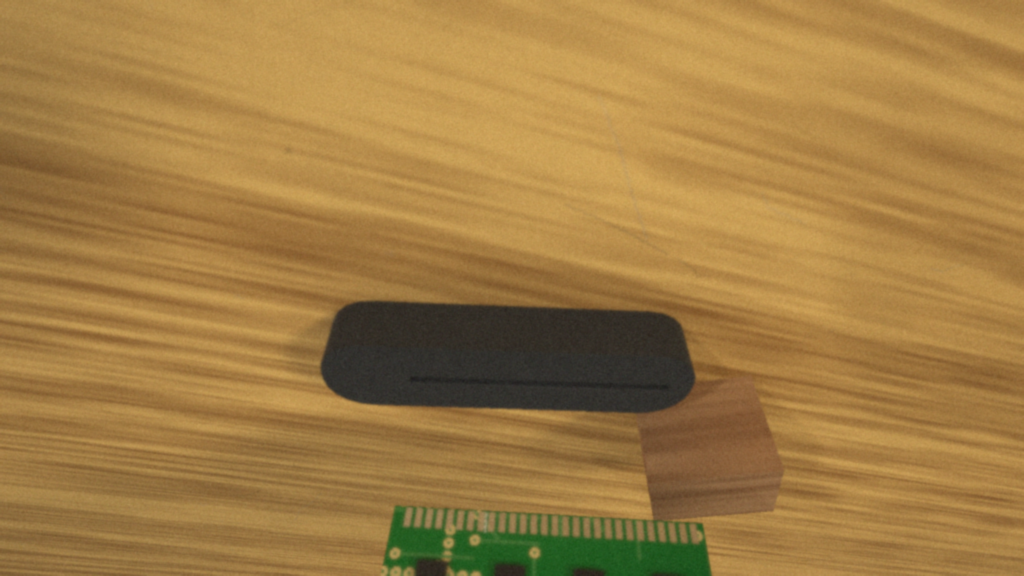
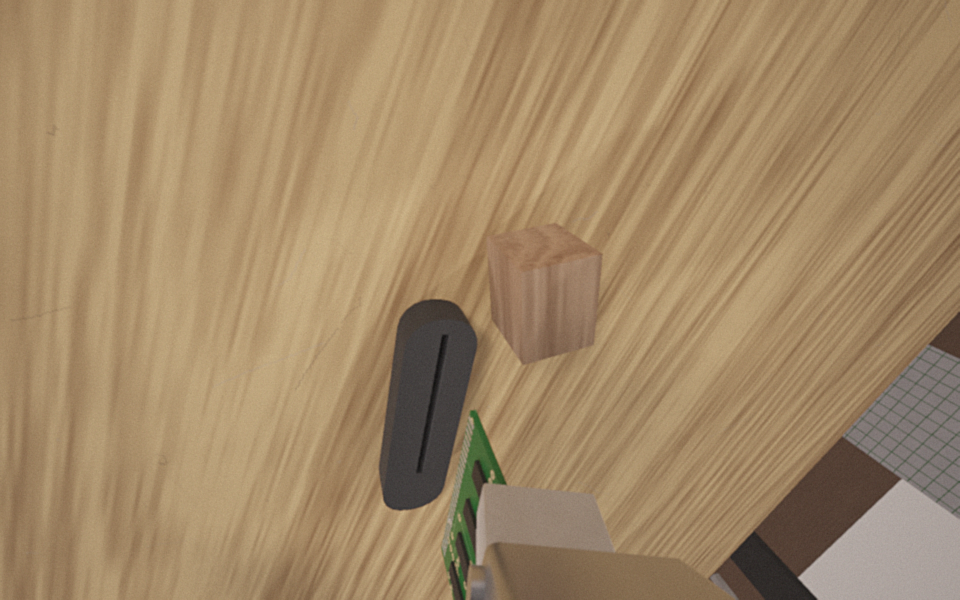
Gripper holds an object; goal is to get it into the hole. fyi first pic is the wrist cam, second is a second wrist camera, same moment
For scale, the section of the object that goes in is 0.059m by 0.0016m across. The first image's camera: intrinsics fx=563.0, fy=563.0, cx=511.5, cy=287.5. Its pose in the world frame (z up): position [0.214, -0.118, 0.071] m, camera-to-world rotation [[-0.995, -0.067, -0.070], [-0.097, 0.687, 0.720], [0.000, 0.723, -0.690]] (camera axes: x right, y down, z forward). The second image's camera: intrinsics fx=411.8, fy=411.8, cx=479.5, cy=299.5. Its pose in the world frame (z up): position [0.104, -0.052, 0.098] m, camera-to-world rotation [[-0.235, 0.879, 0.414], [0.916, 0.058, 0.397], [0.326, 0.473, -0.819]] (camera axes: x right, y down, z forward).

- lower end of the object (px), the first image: (547, 515)
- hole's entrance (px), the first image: (540, 384)
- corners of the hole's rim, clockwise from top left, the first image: (411, 377), (669, 385), (666, 391), (411, 382)
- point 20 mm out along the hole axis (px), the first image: (544, 466)
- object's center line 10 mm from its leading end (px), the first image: (546, 570)
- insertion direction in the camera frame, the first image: [0.00, -0.72, 0.69]
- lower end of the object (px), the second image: (456, 487)
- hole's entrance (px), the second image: (431, 410)
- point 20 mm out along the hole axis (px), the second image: (447, 458)
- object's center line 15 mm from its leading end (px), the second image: (472, 541)
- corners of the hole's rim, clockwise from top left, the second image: (442, 335), (449, 335), (422, 472), (416, 473)
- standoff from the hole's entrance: 30.1 mm
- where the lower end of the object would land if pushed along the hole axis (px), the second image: (430, 410)
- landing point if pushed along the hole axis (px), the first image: (541, 383)
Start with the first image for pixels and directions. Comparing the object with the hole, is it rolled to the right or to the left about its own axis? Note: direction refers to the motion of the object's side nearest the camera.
left
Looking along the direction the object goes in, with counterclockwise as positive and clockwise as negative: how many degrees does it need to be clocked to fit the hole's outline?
-3°
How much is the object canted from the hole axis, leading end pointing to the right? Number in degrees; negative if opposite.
3
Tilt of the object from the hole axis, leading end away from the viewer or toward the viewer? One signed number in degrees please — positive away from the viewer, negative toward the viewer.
1
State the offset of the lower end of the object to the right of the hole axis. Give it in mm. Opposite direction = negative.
0.1
